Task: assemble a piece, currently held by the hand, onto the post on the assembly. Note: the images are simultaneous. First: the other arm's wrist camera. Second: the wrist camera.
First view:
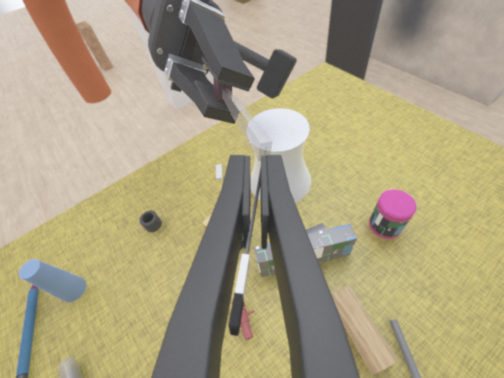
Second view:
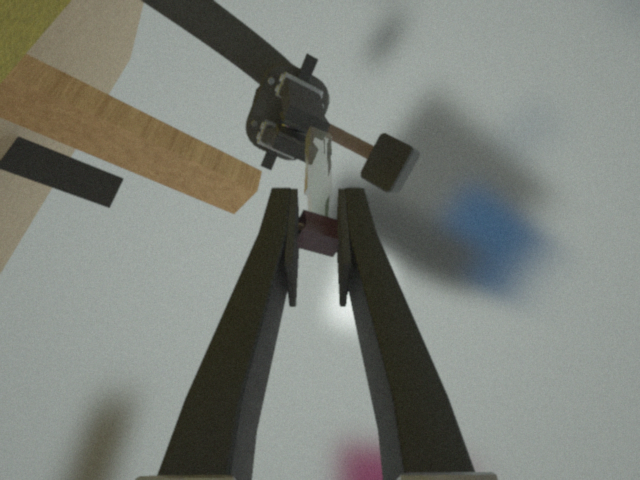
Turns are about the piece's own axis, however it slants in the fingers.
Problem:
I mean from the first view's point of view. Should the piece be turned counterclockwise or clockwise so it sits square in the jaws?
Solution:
Clockwise
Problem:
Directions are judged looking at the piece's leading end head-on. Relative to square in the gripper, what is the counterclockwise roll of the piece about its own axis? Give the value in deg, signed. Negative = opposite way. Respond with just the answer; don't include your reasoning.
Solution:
22
